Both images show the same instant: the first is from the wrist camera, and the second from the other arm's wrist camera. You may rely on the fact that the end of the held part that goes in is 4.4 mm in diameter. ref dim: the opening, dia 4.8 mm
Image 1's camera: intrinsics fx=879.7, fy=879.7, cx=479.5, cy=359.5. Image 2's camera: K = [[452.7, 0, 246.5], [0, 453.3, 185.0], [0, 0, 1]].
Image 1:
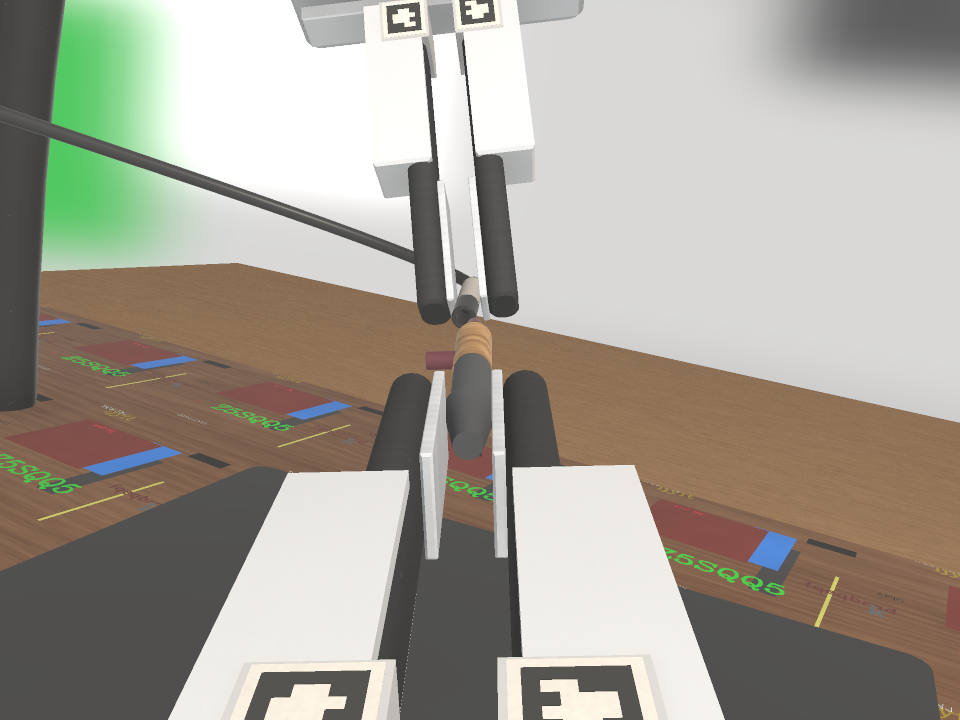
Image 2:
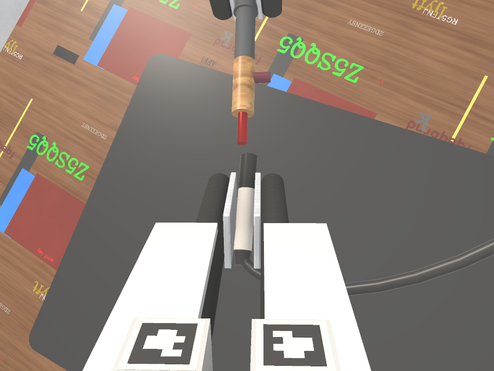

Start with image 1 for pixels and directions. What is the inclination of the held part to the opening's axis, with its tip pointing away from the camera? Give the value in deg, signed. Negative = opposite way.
-1
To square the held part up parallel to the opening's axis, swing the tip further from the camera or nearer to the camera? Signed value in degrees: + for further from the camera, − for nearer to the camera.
1
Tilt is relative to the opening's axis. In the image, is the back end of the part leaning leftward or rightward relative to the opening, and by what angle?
Rightward, 3°
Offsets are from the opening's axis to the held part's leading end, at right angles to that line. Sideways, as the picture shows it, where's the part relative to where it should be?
Too far right
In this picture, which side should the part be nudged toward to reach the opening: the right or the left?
It should be nudged toward the left.
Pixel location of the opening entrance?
(463, 317)
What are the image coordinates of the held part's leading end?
(474, 324)
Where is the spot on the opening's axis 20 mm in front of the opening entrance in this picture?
(458, 335)
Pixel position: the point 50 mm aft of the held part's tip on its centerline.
(471, 382)
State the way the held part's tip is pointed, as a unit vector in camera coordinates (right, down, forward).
[0.01, -0.32, 0.95]
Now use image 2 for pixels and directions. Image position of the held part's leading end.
(242, 143)
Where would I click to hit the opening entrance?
(249, 155)
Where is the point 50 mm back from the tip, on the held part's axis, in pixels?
(244, 45)
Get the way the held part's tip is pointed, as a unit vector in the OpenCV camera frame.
[-0.02, 0.96, -0.28]
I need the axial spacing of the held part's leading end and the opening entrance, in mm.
5.7 mm
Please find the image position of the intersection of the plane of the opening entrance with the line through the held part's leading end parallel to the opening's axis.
(241, 155)
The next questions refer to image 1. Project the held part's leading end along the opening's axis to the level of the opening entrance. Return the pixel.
(475, 319)
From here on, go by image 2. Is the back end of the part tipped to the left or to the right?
left
